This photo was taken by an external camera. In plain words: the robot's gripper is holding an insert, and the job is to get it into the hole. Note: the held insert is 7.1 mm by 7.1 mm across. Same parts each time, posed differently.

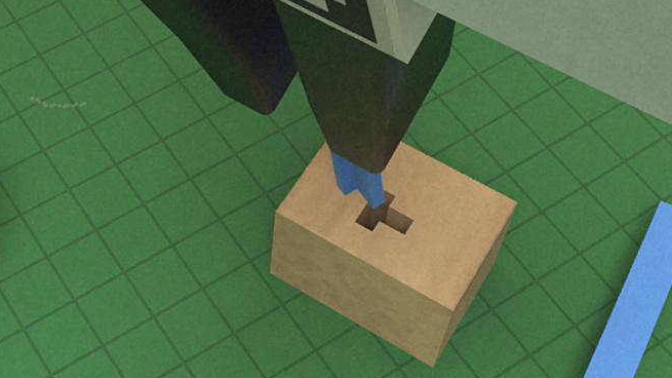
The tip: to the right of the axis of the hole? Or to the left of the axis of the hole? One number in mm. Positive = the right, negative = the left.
-4.2
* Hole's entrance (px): (387, 215)
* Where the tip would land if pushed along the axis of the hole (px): (364, 203)
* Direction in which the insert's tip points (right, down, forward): [0.19, 0.59, 0.78]

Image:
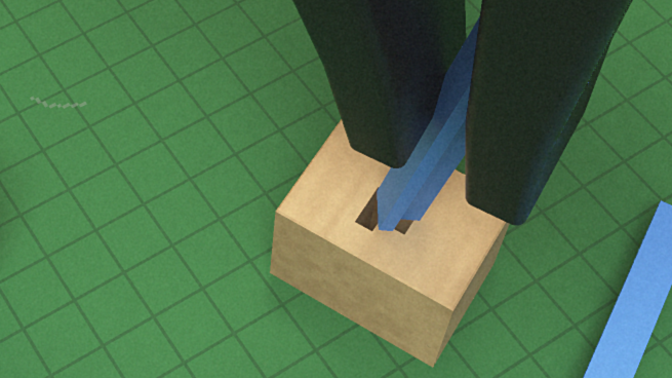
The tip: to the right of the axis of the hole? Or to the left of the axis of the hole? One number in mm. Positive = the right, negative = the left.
1.6
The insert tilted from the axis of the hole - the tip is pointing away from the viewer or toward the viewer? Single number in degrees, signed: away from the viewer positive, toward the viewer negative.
2
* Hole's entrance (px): (387, 215)
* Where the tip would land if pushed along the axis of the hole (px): (398, 214)
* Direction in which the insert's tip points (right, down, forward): [-0.13, 0.50, 0.85]

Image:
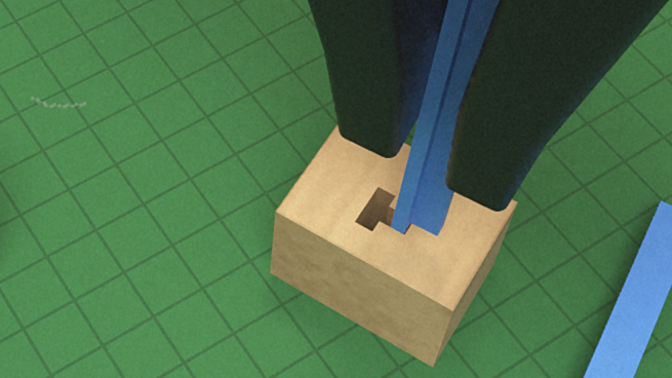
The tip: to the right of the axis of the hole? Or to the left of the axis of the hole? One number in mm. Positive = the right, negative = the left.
5.2
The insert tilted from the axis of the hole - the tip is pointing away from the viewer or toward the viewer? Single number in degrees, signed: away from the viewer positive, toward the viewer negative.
0
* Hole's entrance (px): (387, 215)
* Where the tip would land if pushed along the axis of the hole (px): (414, 240)
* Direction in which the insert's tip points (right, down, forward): [0.00, 0.57, 0.82]

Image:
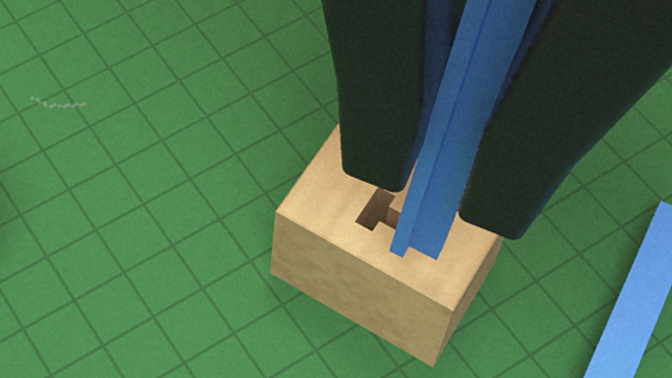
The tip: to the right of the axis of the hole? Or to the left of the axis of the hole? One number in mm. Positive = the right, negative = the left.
5.9
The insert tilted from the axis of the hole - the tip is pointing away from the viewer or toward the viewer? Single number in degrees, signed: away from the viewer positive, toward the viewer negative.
1
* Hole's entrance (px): (387, 215)
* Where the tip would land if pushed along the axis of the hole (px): (413, 265)
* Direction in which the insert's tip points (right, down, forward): [-0.01, 0.55, 0.83]

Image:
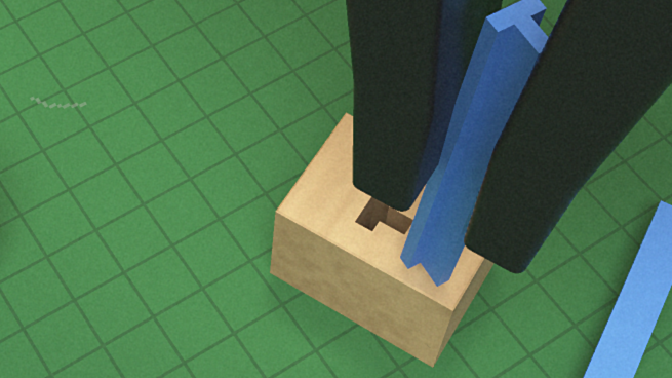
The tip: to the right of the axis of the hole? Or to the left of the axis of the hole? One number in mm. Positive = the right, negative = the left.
8.7
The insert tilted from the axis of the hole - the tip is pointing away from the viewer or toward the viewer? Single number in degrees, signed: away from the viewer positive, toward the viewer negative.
2
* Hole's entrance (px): (387, 215)
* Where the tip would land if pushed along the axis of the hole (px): (429, 270)
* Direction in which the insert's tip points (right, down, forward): [-0.02, 0.53, 0.84]

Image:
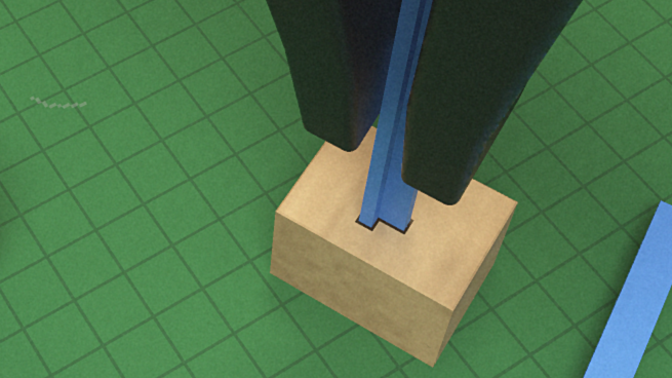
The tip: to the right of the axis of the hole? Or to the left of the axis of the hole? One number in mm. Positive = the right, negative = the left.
0.0
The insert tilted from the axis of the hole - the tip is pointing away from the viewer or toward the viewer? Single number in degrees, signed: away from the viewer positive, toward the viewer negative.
0
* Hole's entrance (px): (387, 215)
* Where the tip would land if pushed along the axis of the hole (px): (387, 215)
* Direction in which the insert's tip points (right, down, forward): [0.01, 0.58, 0.82]
